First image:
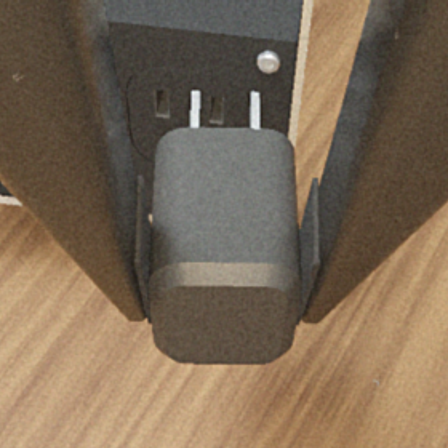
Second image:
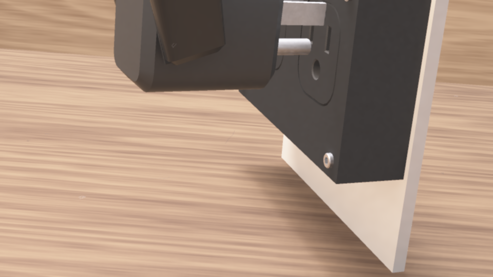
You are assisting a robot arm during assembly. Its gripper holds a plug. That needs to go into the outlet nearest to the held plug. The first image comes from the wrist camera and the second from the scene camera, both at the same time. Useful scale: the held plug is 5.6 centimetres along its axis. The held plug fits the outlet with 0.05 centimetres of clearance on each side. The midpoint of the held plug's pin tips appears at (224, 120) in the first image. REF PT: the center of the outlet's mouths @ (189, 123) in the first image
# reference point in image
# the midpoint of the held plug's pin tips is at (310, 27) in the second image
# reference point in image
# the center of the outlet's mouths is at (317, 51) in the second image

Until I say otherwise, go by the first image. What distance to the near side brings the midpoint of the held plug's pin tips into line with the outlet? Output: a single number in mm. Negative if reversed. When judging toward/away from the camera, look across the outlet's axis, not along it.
-10.8
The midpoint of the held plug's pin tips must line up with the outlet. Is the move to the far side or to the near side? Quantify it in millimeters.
10.8 mm to the far side
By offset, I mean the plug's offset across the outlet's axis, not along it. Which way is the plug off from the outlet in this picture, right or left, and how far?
Right, 7.8 mm
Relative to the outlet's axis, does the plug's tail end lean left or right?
right
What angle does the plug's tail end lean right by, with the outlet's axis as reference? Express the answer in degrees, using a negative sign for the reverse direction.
+8
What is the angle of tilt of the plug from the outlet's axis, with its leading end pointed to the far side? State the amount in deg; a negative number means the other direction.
+3
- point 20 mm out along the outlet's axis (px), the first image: (175, 187)
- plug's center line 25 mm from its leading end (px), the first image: (224, 205)
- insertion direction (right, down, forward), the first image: [0.14, -0.87, 0.48]
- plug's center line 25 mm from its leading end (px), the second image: (234, 26)
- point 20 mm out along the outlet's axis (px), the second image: (257, 51)
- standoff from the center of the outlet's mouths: 7.3 mm
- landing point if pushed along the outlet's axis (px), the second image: (333, 27)
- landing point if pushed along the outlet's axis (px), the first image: (229, 97)
